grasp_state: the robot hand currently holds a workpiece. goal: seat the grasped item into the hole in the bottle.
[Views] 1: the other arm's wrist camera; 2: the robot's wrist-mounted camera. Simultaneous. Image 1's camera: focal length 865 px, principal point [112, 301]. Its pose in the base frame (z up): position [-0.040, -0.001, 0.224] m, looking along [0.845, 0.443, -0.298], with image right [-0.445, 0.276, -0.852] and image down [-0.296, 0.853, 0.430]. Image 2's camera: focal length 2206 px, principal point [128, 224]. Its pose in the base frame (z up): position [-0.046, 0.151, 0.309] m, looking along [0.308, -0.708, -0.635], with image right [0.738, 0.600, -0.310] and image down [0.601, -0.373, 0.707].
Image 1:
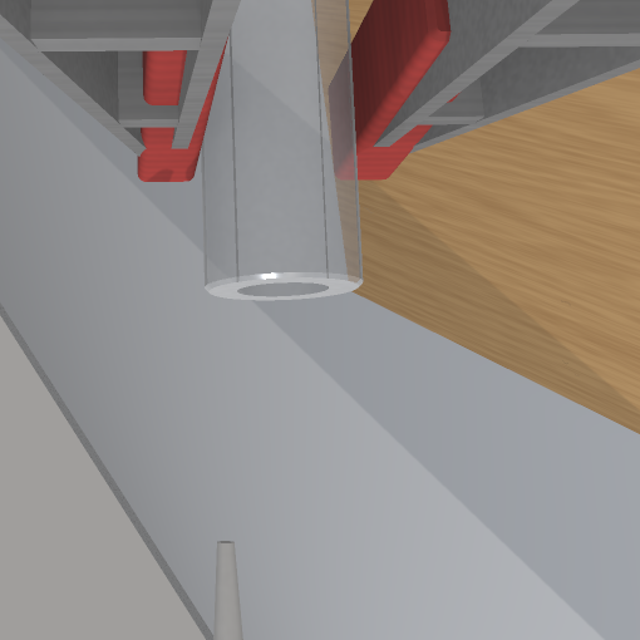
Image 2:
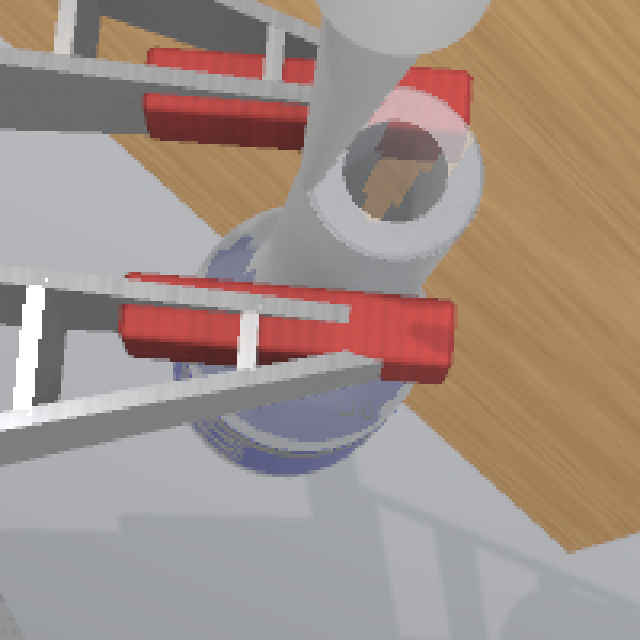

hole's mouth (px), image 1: [282, 289]
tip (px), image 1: [225, 542]
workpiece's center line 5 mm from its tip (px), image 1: [227, 606]
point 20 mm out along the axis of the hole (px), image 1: [290, 505]
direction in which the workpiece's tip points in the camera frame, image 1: [-0.01, -0.99, 0.14]
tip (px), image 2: [308, 180]
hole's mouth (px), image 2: [395, 171]
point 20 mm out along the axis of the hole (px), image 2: [433, 104]
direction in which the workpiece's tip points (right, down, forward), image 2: [-0.02, 0.22, 0.98]
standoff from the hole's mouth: 22.0 mm
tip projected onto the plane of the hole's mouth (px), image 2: [281, 245]
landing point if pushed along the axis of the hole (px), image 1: [218, 274]
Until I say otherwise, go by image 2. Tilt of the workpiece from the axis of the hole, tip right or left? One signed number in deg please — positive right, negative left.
0
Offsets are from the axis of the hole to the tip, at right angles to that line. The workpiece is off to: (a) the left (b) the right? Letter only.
a
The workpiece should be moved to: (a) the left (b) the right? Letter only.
b
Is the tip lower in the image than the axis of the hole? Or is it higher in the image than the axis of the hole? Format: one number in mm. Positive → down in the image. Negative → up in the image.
6.2
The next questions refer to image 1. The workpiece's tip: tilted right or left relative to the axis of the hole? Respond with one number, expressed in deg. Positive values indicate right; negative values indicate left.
0
